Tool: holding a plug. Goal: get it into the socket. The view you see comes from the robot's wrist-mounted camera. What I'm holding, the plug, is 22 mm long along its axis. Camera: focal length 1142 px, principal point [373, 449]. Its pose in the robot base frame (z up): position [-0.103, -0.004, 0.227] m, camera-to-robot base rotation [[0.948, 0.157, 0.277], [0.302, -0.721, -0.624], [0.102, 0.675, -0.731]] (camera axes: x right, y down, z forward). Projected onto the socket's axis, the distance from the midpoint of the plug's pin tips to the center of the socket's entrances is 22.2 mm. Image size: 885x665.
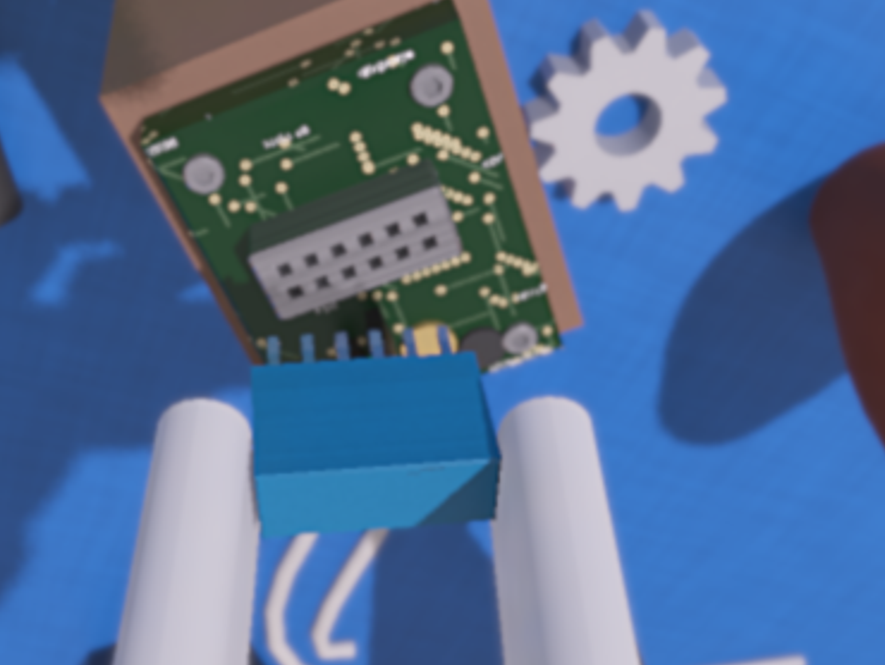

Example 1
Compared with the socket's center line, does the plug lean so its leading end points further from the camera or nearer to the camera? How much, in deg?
0 degrees

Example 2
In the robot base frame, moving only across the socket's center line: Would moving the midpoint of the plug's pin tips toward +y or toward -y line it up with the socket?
-y

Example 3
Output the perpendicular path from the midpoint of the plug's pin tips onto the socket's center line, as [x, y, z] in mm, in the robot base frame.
[2.8, -2.5, 0.0]

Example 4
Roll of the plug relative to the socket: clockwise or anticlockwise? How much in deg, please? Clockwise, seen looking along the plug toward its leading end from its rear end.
Clockwise, 20 degrees

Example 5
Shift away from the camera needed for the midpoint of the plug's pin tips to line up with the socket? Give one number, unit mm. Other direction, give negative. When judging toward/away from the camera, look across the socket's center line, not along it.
+3.5

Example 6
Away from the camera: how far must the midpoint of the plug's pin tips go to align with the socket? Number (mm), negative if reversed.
+3.5

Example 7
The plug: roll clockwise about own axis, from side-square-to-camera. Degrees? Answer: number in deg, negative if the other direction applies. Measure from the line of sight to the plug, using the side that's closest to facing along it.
+6

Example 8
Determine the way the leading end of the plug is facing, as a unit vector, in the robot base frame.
[0.00, 0.00, -1.00]

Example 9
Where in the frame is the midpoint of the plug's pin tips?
[357, 349]

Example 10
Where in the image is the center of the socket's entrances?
[357, 257]

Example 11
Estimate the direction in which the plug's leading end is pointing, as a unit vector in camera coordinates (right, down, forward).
[-0.10, -0.68, 0.73]

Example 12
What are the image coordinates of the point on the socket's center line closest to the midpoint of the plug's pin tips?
[376, 372]

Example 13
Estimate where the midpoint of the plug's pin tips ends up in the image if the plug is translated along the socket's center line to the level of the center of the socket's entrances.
[340, 235]

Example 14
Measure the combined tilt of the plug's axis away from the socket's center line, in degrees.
0 degrees
